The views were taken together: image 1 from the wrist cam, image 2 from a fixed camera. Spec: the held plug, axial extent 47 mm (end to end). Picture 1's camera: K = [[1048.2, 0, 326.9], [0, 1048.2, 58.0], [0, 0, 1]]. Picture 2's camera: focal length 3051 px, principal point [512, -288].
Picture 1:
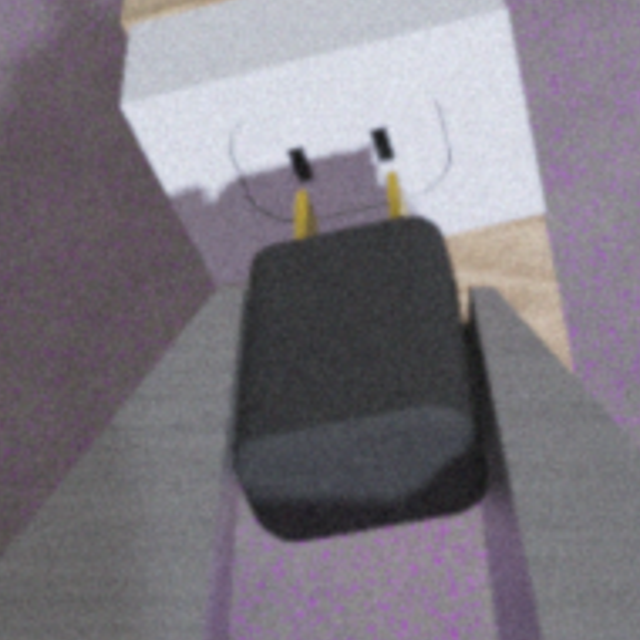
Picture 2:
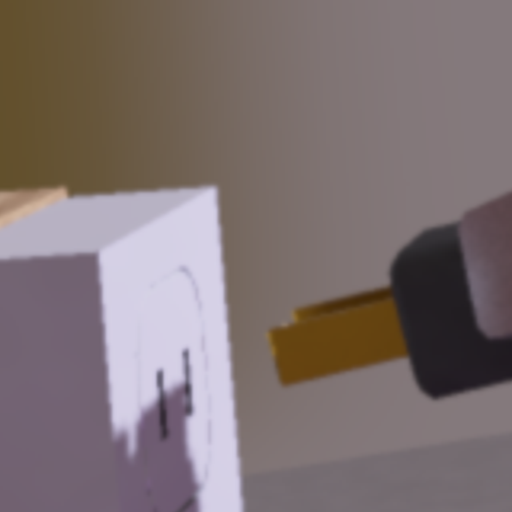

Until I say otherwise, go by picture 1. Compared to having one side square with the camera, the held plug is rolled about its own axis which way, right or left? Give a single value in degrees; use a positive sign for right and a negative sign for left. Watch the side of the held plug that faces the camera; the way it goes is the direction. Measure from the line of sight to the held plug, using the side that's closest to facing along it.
-13
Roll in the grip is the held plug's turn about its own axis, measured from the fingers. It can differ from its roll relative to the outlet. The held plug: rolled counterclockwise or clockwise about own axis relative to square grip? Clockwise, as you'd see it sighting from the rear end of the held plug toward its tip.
counterclockwise
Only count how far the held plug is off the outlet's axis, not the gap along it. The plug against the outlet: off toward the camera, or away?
toward the camera
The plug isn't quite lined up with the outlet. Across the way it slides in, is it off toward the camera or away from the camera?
toward
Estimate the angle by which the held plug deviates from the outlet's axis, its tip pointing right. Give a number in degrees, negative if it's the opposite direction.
3
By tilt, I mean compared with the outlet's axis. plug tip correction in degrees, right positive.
-3
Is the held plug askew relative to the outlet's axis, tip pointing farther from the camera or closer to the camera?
farther
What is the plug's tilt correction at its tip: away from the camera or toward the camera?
The tip needs 9° toward the camera.
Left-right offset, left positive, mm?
-0.8 mm
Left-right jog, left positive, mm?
0.8 mm
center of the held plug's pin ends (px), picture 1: [351, 196]
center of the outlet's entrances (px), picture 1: [341, 155]
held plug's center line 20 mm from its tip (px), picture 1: [355, 298]
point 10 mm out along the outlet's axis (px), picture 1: [347, 204]
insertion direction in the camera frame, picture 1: [-0.07, -0.63, 0.78]
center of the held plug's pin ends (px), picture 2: [286, 347]
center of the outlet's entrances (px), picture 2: [175, 393]
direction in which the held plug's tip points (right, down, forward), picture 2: [-0.96, 0.26, 0.13]
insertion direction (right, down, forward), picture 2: [-0.99, 0.09, 0.11]
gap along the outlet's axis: 12.6 mm
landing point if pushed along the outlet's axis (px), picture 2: [175, 355]
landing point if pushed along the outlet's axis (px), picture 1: [344, 134]
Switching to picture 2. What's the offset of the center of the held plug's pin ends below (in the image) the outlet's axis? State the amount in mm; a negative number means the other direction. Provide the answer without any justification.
-4.2
